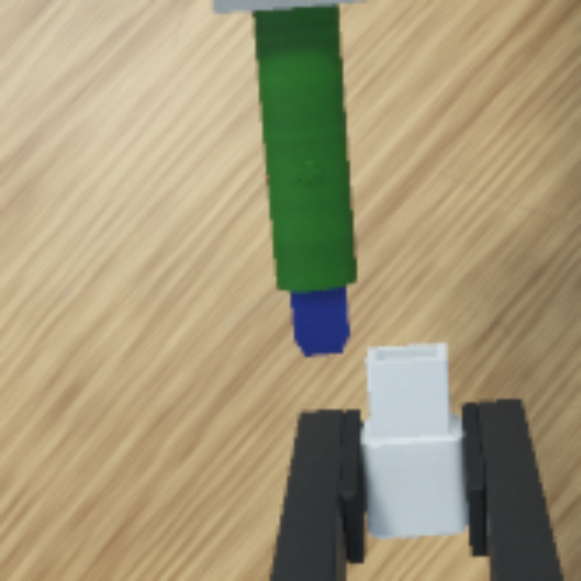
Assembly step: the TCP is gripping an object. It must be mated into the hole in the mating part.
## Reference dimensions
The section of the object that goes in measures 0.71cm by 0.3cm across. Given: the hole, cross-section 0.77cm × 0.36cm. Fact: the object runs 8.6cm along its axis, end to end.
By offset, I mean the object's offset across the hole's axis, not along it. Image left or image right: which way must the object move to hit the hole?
Image right

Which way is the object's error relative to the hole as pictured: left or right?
Left

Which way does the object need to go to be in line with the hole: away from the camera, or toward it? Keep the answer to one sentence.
It needs to go toward the camera.
